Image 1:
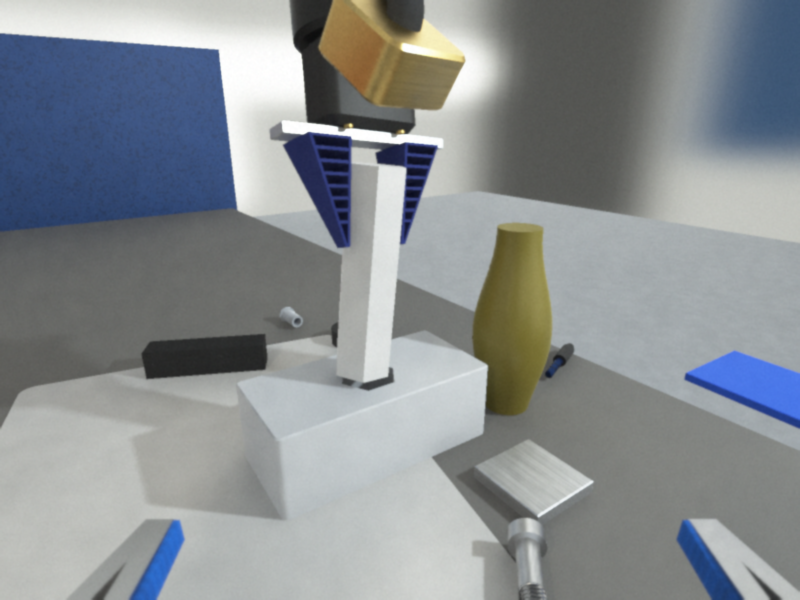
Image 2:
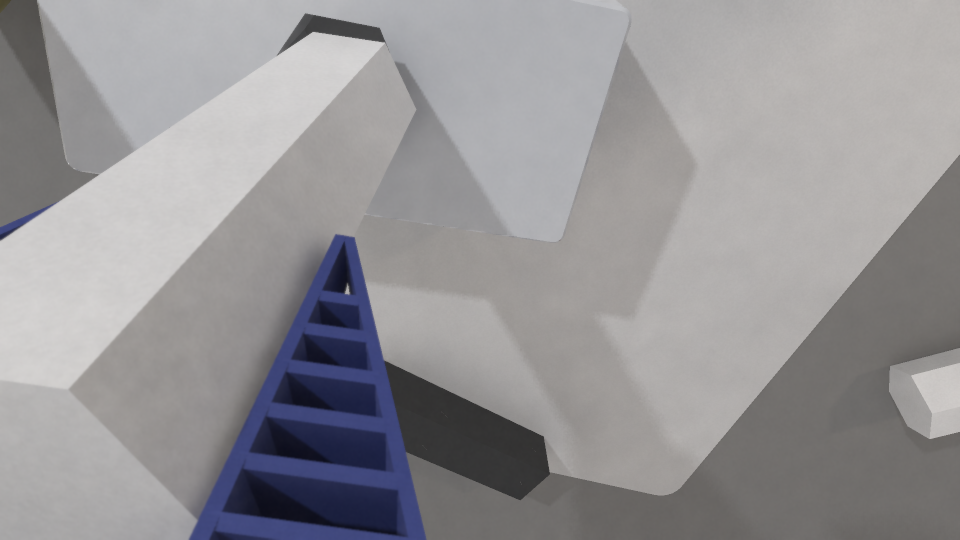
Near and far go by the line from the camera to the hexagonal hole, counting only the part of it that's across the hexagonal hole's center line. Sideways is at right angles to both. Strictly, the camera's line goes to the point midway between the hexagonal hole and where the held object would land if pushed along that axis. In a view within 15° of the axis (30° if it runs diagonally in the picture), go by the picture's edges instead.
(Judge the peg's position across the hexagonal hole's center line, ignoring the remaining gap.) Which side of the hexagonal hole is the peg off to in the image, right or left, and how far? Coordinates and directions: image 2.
Right, 3.9 mm

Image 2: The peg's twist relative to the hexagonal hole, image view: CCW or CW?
CCW

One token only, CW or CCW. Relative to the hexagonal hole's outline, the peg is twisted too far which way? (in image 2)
CCW

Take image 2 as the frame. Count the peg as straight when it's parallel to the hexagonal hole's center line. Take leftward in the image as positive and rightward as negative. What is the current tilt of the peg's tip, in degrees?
-6°

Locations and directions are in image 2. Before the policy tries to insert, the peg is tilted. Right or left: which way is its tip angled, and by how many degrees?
Right, 6 degrees

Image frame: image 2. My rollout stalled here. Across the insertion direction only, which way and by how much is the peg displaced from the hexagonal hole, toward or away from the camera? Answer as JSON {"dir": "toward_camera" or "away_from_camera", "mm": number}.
{"dir": "away_from_camera", "mm": 1.0}

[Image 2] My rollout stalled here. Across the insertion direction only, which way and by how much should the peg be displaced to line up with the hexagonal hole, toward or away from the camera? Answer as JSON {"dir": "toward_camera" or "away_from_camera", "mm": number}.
{"dir": "toward_camera", "mm": 1.0}

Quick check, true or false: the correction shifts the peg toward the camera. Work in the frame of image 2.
True
